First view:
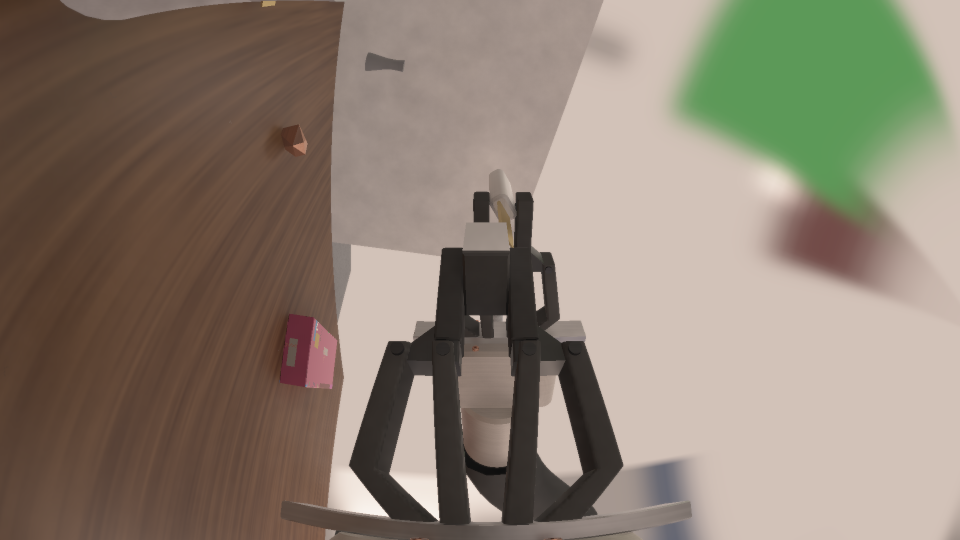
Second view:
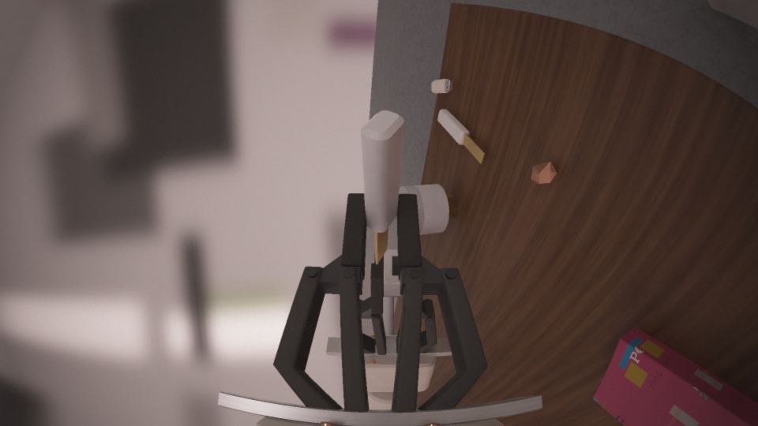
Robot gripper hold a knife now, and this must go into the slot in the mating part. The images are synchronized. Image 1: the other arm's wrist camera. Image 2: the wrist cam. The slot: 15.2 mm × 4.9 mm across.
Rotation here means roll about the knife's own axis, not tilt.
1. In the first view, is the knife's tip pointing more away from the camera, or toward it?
Toward
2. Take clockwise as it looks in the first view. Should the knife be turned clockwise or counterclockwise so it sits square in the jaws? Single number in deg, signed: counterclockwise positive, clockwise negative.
-29
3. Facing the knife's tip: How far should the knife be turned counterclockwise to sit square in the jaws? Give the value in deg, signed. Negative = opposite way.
-29
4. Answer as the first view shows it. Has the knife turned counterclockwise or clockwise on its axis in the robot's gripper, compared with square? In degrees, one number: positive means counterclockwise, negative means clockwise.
29
